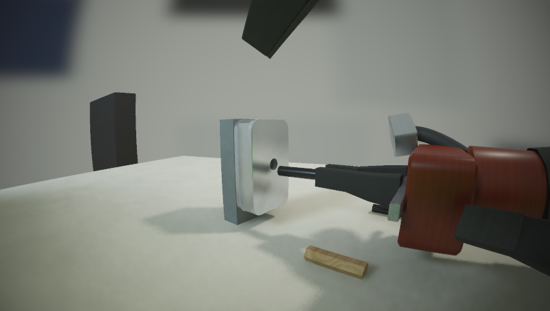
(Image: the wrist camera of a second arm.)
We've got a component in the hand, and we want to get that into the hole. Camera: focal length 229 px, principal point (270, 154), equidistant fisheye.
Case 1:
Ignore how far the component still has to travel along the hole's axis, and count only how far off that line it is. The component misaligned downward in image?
Yes
